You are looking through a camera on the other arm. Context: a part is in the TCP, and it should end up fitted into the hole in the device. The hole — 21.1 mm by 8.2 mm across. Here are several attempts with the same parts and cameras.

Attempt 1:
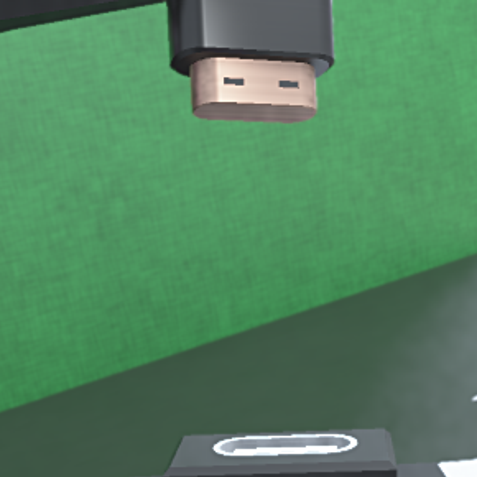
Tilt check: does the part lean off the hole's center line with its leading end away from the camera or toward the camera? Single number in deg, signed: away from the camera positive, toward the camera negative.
-18

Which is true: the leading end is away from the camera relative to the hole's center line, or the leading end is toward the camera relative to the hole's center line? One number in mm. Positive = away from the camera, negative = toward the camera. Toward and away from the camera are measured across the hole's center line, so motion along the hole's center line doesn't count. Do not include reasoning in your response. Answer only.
13.9

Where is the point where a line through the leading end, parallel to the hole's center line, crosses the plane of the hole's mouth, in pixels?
(270, 422)

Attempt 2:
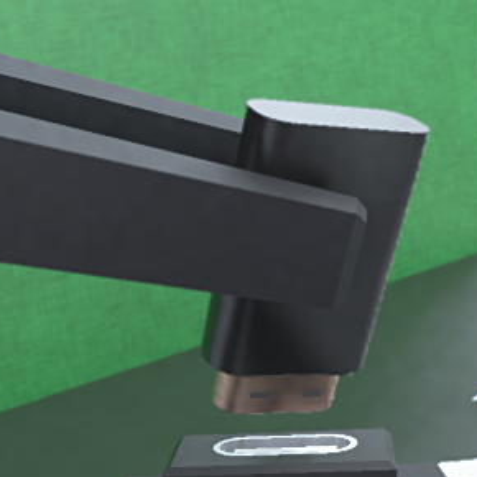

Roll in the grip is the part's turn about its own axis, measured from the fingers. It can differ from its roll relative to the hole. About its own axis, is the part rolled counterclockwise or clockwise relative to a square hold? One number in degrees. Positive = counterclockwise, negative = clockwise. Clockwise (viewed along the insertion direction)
28

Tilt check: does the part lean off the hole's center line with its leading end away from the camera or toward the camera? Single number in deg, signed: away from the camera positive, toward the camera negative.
14

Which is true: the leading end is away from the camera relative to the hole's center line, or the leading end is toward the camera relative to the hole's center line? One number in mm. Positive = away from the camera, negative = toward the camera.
0.1

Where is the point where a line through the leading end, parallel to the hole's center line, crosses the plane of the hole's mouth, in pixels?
(273, 445)

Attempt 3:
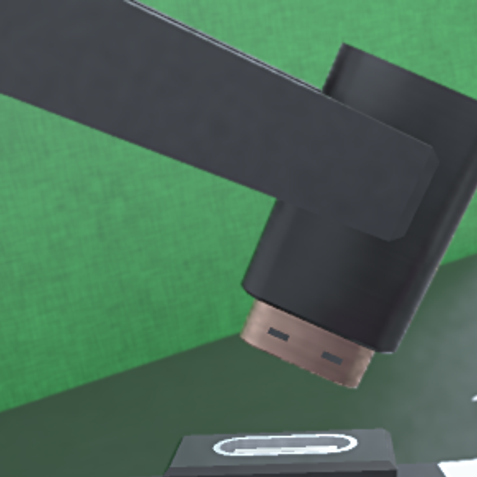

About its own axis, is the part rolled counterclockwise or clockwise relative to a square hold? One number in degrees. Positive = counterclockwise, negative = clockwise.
0

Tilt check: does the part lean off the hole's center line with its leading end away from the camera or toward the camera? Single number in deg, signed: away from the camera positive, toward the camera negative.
4

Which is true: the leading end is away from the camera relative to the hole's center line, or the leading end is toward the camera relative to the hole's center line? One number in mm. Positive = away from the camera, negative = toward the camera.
1.6

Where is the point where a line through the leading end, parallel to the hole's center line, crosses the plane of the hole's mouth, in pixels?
(301, 441)

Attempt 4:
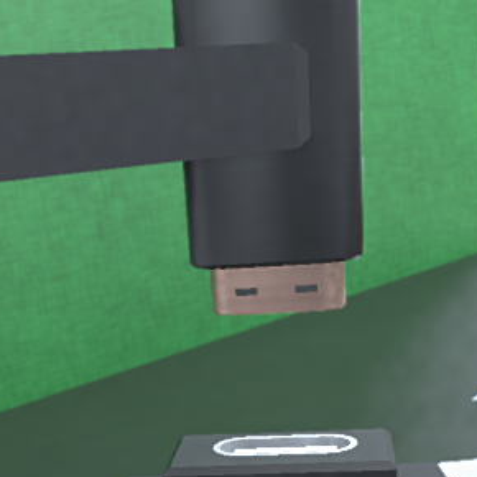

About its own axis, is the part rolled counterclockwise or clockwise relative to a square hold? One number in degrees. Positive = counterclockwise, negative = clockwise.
0

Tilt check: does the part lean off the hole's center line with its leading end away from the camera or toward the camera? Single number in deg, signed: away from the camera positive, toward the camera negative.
0

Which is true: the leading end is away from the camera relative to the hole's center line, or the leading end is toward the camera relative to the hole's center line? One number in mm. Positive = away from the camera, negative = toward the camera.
0.0

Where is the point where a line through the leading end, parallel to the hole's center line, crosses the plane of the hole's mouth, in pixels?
(284, 444)
